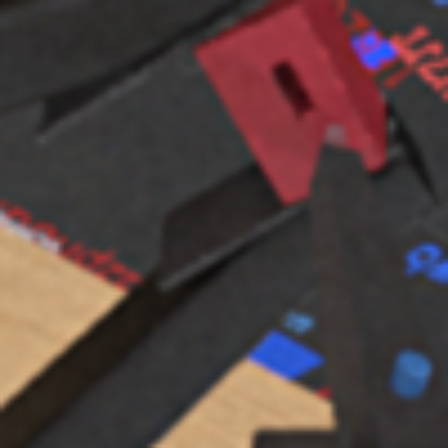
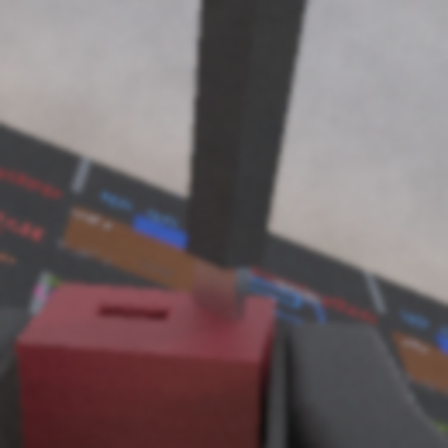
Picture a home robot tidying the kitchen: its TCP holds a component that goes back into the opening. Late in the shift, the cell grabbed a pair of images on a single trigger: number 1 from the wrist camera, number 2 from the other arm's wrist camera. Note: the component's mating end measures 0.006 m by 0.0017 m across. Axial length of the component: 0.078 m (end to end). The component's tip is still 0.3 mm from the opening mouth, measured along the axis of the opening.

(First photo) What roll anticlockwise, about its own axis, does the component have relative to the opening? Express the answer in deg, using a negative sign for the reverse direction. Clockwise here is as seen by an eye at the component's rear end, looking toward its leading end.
-42

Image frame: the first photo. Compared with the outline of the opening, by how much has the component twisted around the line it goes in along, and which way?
Clockwise, 42°.

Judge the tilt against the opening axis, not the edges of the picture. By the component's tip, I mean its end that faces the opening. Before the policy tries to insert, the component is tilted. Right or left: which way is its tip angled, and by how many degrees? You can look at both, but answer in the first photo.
Left, 9 degrees

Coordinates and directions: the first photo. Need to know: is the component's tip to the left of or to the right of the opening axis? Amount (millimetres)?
right, 5.0 mm

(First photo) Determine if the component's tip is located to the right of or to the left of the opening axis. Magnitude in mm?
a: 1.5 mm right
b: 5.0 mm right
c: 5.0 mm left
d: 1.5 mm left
b

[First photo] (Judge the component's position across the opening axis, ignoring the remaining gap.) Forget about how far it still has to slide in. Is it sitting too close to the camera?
No

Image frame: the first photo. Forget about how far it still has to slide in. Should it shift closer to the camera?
Yes
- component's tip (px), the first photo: (329, 146)
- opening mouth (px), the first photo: (292, 90)
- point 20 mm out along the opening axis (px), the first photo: (278, 178)
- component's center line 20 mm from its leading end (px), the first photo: (350, 242)
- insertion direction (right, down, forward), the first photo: [0.00, -0.56, 0.83]
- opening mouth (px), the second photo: (132, 311)
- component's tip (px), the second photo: (217, 311)
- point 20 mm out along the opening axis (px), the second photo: (126, 106)
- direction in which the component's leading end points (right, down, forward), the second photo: [-0.12, 0.97, 0.22]
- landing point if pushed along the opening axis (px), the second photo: (217, 314)
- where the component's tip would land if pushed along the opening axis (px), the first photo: (329, 145)

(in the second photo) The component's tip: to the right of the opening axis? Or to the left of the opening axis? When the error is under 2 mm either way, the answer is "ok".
right

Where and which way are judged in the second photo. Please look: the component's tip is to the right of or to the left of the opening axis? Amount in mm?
right, 8.0 mm
